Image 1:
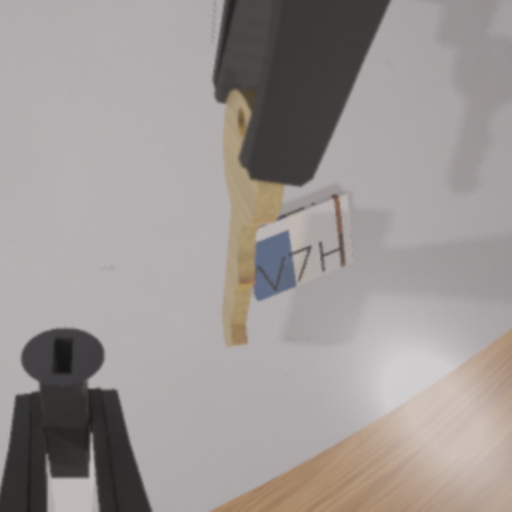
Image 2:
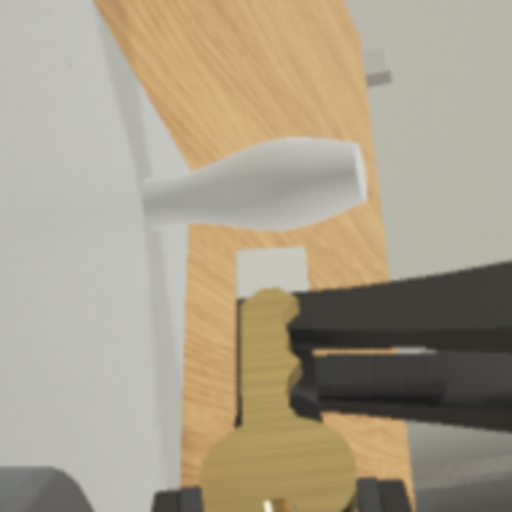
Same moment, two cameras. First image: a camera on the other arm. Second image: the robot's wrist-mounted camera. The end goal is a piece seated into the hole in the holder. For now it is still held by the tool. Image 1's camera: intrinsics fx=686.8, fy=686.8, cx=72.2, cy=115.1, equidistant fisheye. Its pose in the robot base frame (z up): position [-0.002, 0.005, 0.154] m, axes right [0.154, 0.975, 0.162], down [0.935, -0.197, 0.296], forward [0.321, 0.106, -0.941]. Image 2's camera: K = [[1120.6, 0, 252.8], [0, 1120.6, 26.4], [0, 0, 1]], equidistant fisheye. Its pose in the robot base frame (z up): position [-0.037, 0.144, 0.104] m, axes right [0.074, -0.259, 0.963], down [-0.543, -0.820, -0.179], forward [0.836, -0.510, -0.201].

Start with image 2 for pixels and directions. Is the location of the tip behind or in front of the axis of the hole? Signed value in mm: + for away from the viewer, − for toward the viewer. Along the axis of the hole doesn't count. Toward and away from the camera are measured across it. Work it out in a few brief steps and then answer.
Image 2: tip at (270,294), hole at (278,423)
Image 1: tip at (233,342), hole at (62,355)
Let g be the gap along the axis, d the offset away from image 2's camera, and s the offset to the right in image 2
s ≈ -0.3 mm
In image 2 it looks -18.2 mm out along the axis: 0.73 g + 0.68 d = -18.2
In image 1 it looks 28.1 mm across the axis (right is positive): -0.99 d - 0.11 s = 28.1
Solving: g = 1.5 mm, d = -28.4 mm
So: -28.4
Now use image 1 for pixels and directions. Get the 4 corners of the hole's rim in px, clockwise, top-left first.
(54,338), (73,338), (71,374), (51,374)
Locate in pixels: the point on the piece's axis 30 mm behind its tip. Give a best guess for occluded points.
(249,187)
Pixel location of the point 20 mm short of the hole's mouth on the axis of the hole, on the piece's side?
(54,260)
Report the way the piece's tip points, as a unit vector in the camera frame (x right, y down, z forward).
[0.05, 0.91, 0.42]
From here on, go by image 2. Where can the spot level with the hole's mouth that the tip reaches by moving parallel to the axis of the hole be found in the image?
(269,287)
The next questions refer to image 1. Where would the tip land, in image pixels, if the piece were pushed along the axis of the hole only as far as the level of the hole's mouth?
(232,348)
